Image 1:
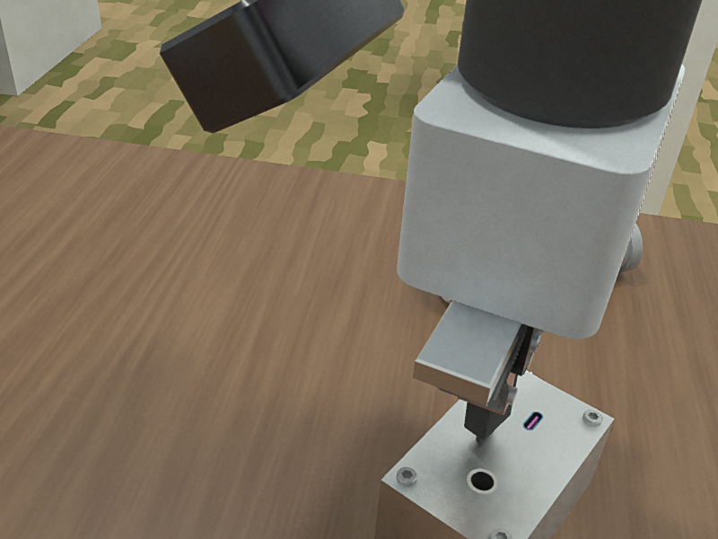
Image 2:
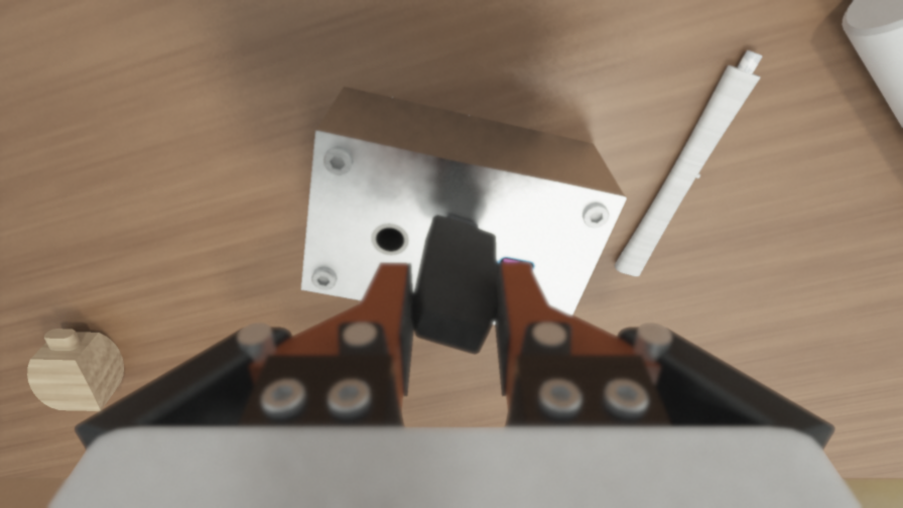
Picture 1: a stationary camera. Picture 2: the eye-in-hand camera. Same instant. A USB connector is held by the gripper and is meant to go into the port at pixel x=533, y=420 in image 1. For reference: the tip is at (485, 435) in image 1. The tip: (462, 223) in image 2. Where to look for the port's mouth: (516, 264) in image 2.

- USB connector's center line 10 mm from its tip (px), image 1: (488, 414)
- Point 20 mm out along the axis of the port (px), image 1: (545, 377)
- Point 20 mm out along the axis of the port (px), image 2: (526, 317)
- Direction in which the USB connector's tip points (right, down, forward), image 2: [0.06, -0.52, 0.86]
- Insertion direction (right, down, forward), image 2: [0.00, -0.55, 0.84]
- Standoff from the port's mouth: 0.4 mm
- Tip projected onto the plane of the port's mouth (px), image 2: (462, 222)
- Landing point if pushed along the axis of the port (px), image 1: (484, 436)
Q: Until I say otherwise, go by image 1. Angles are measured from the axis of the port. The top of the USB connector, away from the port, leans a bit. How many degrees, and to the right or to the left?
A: 2° to the left
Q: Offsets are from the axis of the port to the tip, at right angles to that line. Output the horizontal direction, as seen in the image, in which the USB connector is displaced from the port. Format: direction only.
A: left
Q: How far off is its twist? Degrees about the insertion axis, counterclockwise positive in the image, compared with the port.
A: -6
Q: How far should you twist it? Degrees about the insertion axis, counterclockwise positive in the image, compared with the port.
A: +6
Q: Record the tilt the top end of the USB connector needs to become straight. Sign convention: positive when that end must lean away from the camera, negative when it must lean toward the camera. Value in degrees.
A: 3°
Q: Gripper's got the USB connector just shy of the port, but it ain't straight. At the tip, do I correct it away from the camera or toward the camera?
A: Toward
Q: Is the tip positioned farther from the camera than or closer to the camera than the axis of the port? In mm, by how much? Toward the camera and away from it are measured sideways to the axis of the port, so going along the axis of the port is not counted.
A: Closer, 12.3 mm
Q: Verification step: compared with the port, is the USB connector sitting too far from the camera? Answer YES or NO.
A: NO
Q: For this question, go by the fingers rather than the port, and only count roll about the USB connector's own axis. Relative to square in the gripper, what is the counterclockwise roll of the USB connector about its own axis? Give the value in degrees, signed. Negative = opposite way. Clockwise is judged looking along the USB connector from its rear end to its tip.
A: -19
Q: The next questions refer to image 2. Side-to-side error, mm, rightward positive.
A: -12.1 mm
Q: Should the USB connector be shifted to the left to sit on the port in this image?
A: No
